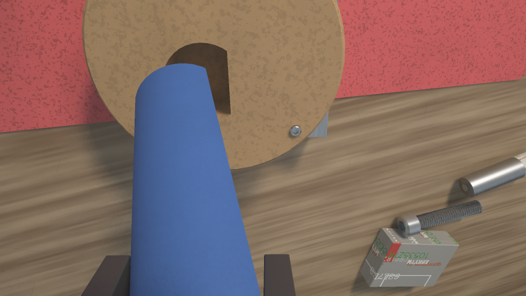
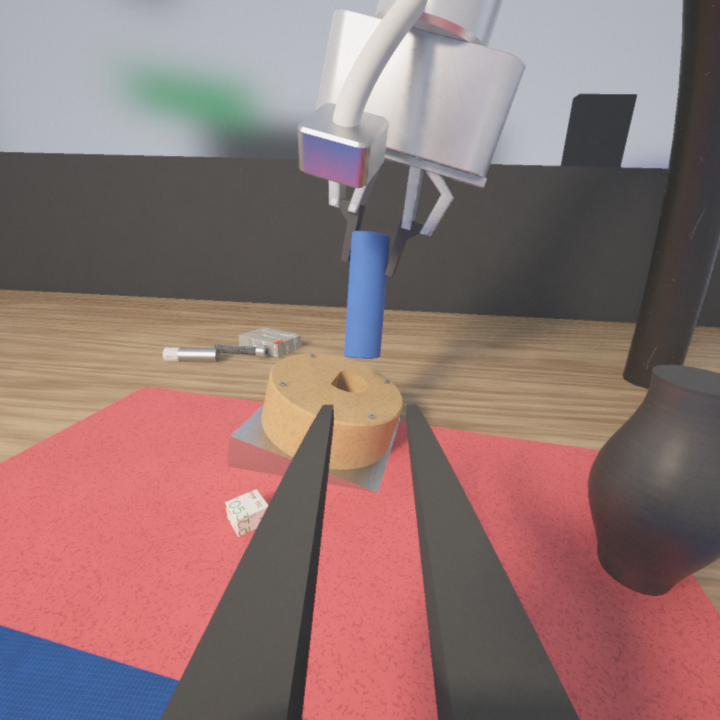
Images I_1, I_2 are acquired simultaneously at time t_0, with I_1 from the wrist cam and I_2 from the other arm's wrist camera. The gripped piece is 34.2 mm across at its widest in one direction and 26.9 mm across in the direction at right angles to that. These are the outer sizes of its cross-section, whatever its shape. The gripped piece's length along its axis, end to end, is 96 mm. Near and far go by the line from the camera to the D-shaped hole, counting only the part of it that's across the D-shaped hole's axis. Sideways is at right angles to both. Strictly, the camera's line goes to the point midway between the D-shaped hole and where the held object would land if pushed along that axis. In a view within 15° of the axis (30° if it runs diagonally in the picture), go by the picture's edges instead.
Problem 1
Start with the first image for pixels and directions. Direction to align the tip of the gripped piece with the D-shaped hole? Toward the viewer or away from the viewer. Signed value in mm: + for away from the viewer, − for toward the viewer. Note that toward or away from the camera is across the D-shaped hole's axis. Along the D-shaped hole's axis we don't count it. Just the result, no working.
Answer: 0.4
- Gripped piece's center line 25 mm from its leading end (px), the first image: (189,146)
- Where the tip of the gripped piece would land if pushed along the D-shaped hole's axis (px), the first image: (195,78)
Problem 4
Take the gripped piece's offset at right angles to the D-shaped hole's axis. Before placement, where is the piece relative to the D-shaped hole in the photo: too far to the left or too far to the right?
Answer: It's too far to the left.
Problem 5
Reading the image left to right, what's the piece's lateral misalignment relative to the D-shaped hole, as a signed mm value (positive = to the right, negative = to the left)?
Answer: -4.6 mm
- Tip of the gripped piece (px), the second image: (359,355)
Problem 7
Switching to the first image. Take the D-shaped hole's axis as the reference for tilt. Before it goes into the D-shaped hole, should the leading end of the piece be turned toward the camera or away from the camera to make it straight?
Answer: away
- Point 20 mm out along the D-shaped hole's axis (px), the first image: (197,101)
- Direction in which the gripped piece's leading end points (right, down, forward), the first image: [-0.23, -0.66, 0.72]
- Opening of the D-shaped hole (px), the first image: (204,84)
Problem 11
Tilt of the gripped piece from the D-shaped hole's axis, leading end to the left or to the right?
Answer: Left
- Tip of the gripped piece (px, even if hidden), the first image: (183,102)
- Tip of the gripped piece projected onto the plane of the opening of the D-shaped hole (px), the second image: (351,384)
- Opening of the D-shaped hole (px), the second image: (347,381)
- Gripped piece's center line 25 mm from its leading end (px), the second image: (361,325)
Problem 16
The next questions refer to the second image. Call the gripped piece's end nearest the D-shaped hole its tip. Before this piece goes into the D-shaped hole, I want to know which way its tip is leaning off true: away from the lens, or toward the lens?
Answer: Toward the lens
